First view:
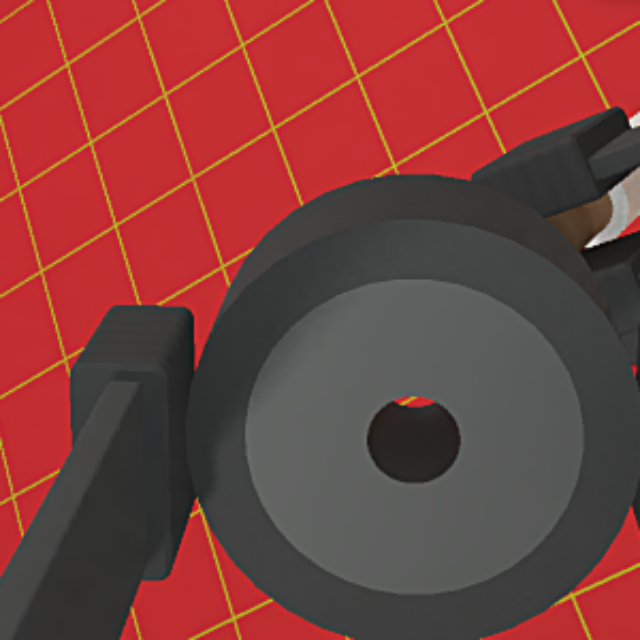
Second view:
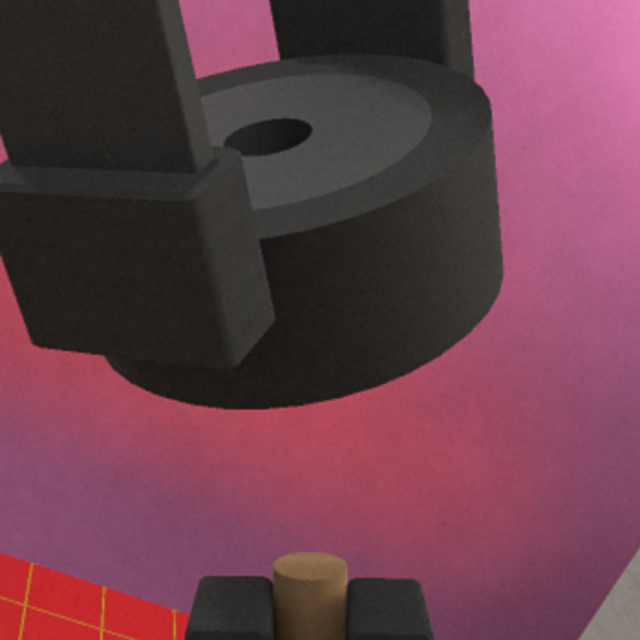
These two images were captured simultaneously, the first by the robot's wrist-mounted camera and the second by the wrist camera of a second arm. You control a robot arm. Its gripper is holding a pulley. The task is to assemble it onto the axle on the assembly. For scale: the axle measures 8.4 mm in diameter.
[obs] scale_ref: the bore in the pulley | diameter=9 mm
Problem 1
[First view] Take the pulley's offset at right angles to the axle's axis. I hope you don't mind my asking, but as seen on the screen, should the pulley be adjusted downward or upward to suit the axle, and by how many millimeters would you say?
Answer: Upward, 2.6 mm
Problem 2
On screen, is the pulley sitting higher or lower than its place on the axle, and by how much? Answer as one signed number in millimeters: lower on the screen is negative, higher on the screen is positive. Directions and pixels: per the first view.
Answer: -2.6 mm
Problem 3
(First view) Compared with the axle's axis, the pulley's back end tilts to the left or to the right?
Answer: right
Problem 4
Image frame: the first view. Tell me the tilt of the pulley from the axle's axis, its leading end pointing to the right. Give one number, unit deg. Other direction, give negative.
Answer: -22
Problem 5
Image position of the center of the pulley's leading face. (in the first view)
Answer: [414, 367]
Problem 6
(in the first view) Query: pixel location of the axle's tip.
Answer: [516, 267]
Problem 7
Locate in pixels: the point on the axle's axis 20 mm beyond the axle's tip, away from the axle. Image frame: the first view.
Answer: [460, 316]
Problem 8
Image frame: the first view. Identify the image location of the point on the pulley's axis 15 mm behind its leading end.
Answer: [413, 427]
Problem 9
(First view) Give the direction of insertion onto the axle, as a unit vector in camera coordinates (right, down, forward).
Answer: [0.41, -0.17, 0.90]
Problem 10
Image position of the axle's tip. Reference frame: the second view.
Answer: [310, 565]
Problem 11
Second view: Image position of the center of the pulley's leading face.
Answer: [298, 294]
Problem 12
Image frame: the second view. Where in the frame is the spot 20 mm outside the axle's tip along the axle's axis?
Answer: [312, 394]
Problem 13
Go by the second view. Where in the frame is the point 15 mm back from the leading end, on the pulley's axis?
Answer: [273, 164]
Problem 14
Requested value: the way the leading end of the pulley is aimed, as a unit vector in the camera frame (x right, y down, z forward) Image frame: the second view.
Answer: [0.16, 0.79, 0.59]
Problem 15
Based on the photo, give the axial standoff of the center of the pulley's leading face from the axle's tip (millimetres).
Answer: 30.5 mm
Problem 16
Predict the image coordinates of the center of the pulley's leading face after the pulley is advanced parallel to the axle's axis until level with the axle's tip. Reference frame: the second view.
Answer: [295, 557]
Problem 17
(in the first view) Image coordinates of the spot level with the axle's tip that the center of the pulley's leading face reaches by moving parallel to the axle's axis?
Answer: [506, 285]
